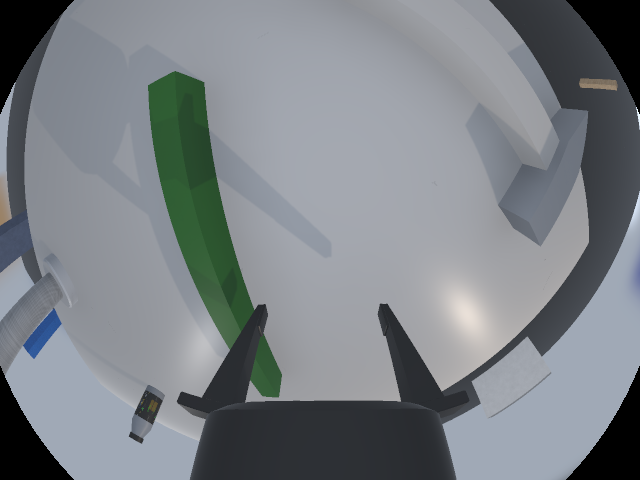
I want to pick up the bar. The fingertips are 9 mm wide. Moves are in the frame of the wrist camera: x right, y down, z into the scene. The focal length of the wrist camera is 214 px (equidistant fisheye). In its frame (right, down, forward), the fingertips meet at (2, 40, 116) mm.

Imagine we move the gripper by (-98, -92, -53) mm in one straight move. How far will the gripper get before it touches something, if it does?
About 24 mm

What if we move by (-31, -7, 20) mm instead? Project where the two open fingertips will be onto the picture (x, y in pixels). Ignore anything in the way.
(230, 287) and (324, 290)
